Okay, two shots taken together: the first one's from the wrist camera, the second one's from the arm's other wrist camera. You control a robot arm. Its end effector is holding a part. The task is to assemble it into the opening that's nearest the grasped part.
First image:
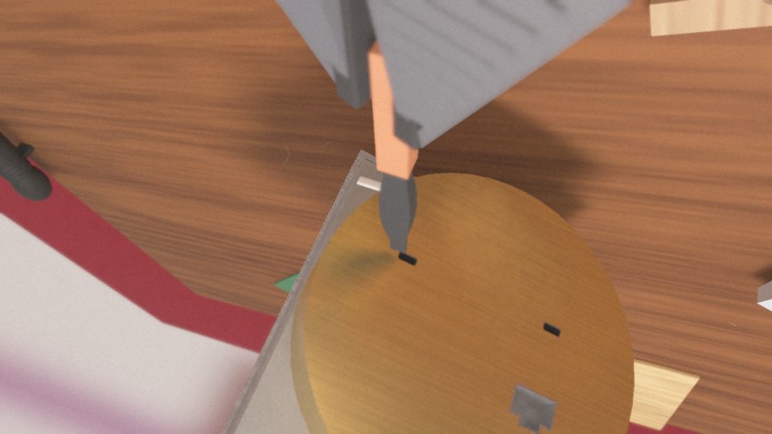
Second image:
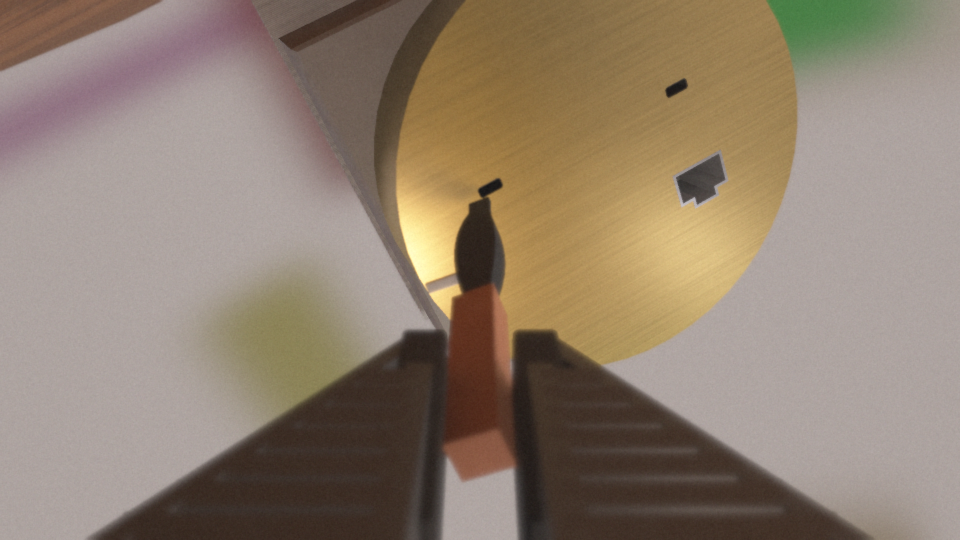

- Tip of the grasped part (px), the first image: [398, 248]
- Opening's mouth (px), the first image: [407, 258]
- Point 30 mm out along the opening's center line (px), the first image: [449, 219]
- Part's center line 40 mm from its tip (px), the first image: [397, 163]
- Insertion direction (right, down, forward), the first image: [-0.29, 0.37, 0.88]
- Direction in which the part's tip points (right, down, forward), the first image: [0.02, 0.50, 0.86]
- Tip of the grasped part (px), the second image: [479, 202]
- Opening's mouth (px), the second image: [490, 187]
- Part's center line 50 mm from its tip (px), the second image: [479, 343]
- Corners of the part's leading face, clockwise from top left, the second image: [468, 203], [488, 196], [491, 201], [470, 209]
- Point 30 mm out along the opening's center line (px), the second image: [547, 230]
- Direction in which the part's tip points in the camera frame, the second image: [0.00, -0.49, 0.87]
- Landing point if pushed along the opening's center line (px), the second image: [474, 198]
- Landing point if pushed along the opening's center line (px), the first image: [394, 253]

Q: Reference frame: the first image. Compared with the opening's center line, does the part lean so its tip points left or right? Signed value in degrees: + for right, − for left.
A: +18

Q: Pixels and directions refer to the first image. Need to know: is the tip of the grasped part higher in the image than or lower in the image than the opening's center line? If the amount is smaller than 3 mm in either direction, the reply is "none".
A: none

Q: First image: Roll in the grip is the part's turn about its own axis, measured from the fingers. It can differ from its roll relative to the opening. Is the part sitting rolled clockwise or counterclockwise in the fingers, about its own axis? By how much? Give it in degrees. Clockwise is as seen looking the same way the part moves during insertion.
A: Counterclockwise, 21°

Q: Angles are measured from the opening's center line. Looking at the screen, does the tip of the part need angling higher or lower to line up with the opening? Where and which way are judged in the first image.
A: Higher

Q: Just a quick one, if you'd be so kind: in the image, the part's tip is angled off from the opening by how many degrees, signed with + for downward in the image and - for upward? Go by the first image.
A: +7°
